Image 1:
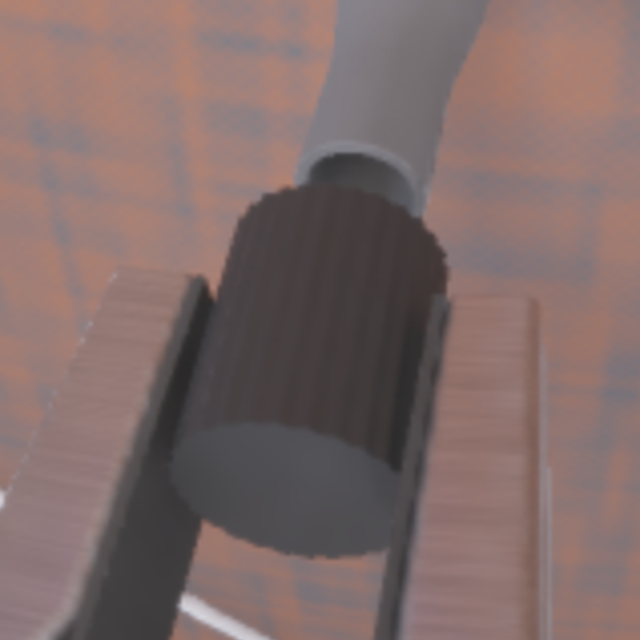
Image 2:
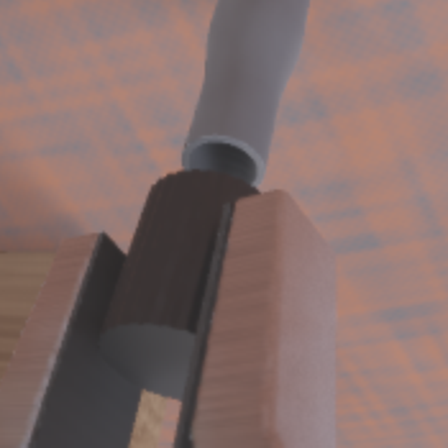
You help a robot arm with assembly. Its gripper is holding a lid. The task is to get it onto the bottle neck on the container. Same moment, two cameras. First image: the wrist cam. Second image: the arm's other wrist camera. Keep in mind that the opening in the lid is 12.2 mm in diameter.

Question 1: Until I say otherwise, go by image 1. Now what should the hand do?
It's lined up and straight, so slide it straight on.
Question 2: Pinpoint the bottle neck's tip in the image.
[360, 192]
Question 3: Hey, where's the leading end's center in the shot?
[340, 260]
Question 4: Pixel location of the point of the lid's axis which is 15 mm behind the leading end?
[309, 411]
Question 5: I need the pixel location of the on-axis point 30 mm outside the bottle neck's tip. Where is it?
[283, 495]
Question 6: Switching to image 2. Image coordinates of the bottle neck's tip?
[222, 167]
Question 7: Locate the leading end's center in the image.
[213, 215]
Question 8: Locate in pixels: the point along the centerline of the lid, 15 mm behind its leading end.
[187, 312]
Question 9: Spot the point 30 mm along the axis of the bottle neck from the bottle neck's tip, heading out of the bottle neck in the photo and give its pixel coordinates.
[177, 359]
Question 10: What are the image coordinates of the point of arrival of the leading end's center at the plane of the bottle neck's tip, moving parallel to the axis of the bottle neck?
[224, 169]
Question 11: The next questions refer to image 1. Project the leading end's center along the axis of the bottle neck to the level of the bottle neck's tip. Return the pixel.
[359, 188]
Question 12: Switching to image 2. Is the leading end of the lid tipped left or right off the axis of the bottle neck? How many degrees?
Right, 1°
